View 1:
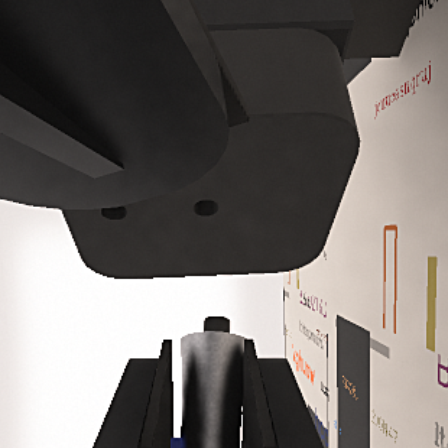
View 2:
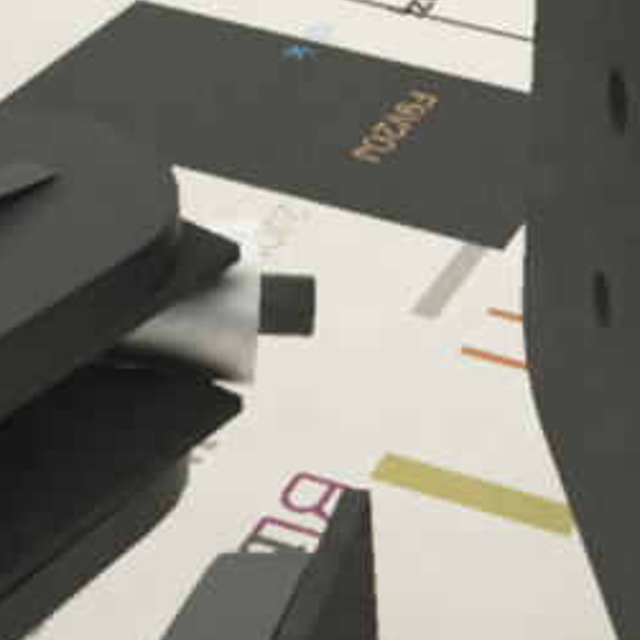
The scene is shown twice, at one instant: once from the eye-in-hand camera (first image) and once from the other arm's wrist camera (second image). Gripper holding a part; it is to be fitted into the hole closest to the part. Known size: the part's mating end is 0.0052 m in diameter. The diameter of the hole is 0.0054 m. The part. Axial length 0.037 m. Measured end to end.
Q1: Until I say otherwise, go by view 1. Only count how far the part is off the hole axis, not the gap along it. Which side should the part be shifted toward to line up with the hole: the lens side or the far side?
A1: the lens side
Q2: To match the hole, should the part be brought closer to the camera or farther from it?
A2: Closer
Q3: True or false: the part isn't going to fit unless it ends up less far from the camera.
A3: True
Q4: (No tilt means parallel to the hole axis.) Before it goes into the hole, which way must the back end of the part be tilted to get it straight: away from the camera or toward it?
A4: The back end must be tilted 5° toward the camera.
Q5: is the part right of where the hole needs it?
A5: yes
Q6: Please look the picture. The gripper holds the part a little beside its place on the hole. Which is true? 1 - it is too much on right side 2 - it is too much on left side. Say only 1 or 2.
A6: 1
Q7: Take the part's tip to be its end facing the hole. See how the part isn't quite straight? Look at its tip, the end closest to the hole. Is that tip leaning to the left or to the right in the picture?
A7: Right
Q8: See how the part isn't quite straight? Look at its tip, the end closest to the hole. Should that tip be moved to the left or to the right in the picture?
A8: Left
